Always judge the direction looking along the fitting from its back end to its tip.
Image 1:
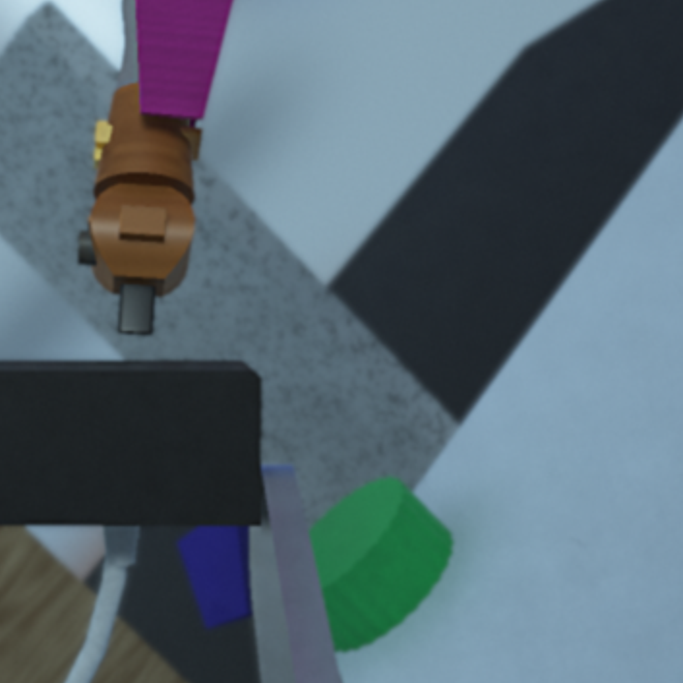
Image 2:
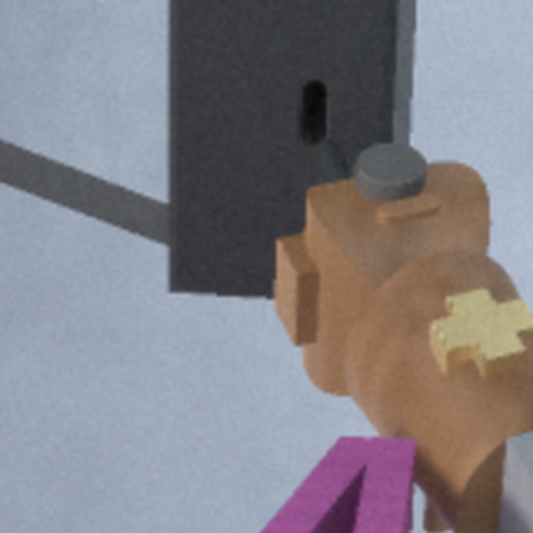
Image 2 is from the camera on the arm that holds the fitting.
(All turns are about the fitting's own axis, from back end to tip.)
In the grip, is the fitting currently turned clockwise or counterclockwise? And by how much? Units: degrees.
clockwise, 1.0°
